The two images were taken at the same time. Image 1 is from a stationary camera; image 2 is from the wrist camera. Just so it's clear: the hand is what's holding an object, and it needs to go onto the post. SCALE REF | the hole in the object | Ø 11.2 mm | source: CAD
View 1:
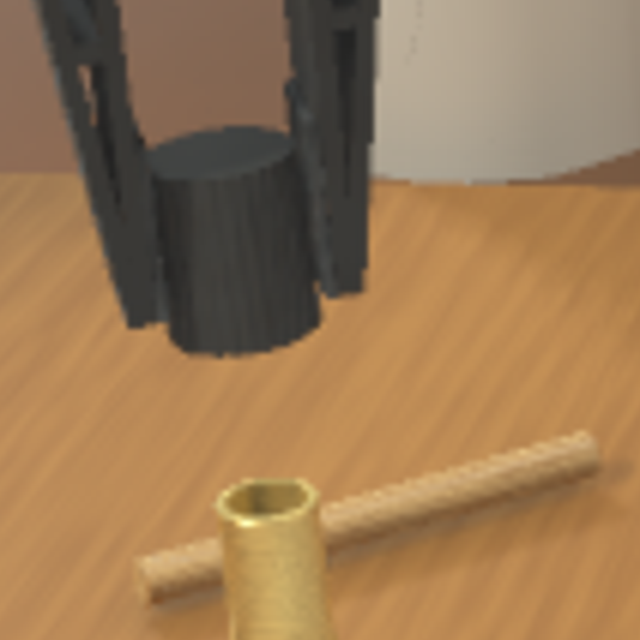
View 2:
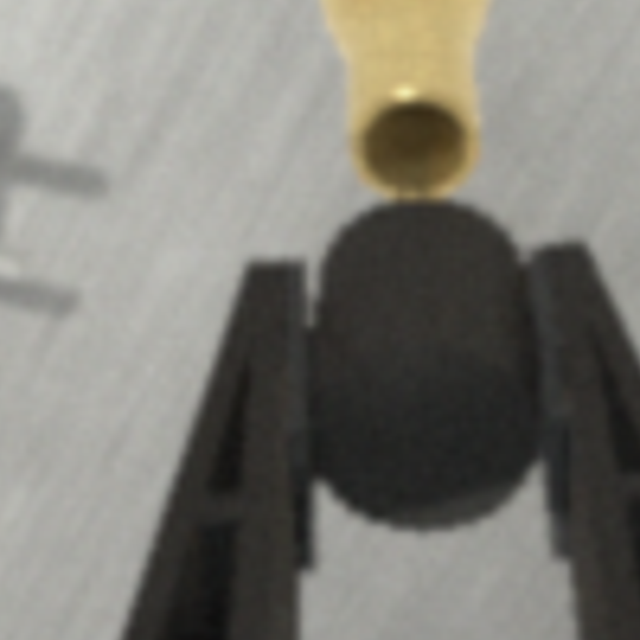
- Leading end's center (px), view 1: [245, 327]
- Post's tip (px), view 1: [266, 498]
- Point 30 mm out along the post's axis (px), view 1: [234, 231]
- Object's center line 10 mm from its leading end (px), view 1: [230, 236]
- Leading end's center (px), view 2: [423, 286]
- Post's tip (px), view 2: [415, 147]
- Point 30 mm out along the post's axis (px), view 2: [428, 371]
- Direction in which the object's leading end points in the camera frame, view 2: [0.01, -0.53, 0.85]
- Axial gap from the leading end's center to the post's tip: 19.5 mm
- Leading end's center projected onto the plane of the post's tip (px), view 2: [414, 148]
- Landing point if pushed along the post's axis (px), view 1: [266, 499]
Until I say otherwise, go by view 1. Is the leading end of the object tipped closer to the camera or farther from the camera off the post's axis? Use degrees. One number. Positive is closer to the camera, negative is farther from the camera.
+1.7
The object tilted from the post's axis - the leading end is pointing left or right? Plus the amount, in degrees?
2.0 degrees right
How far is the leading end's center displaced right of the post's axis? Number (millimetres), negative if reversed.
0.0
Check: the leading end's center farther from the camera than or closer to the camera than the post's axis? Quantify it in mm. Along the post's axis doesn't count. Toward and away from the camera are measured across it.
0.1 mm closer
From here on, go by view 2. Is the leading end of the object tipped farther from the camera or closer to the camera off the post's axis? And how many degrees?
2.0 degrees farther
